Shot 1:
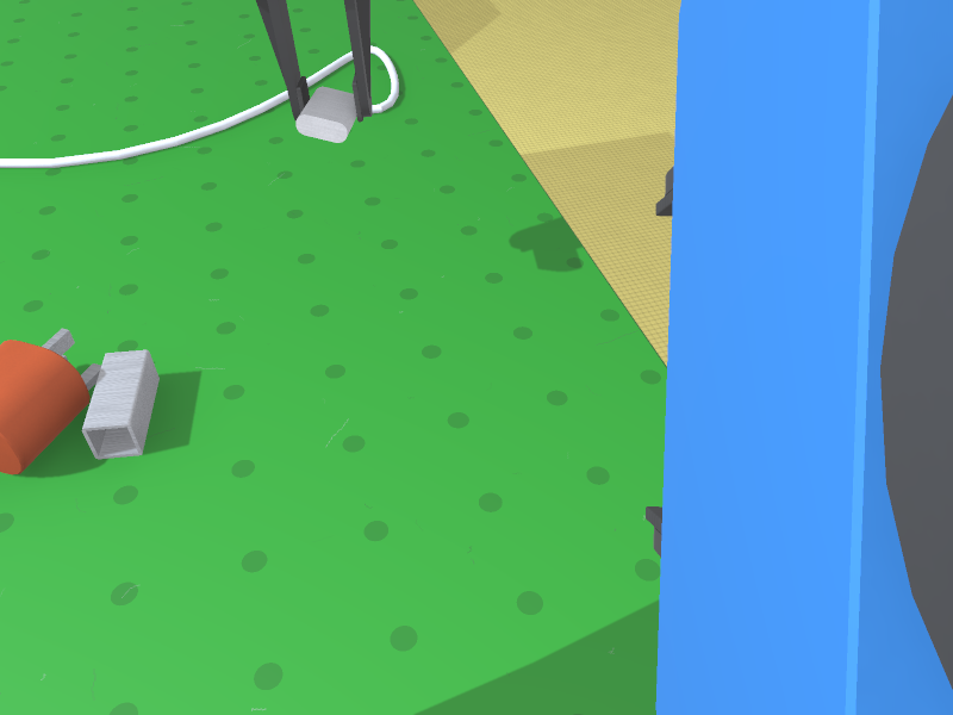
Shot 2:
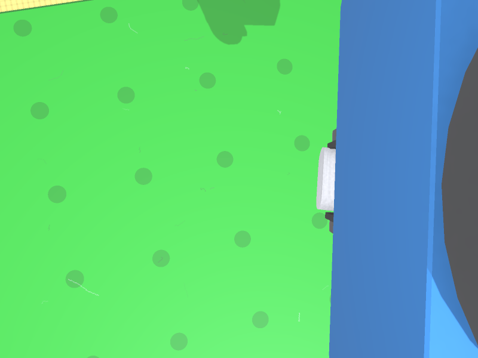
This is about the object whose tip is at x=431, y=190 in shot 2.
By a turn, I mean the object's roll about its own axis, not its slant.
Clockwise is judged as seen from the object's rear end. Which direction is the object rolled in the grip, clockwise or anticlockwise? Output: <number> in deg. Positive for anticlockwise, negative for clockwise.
+17
